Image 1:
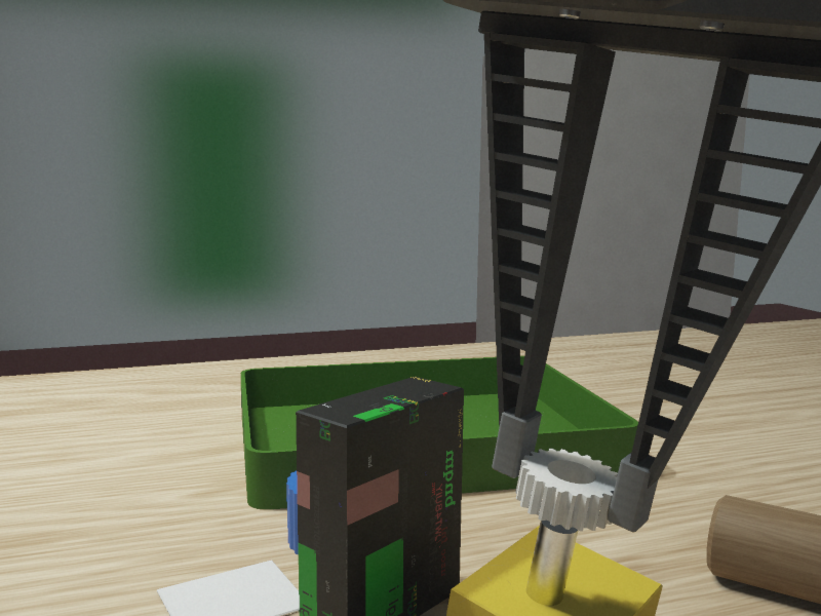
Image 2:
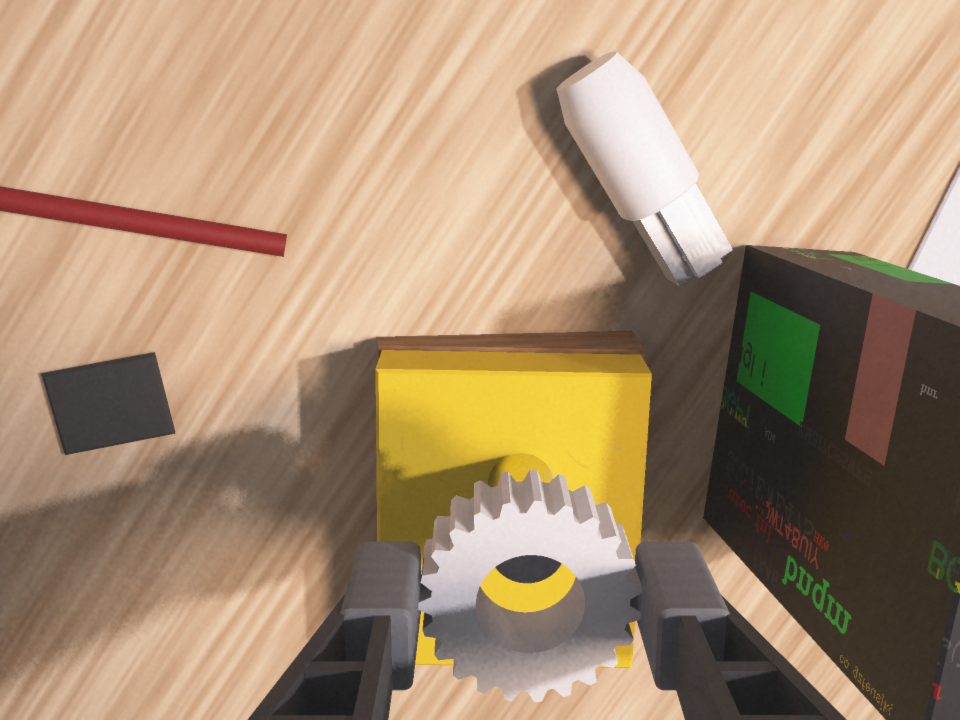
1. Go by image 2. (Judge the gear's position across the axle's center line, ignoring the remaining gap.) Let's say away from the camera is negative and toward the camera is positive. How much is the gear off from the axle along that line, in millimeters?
+0.8 mm

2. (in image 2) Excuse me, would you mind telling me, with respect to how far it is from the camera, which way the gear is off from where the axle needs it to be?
Too near the camera
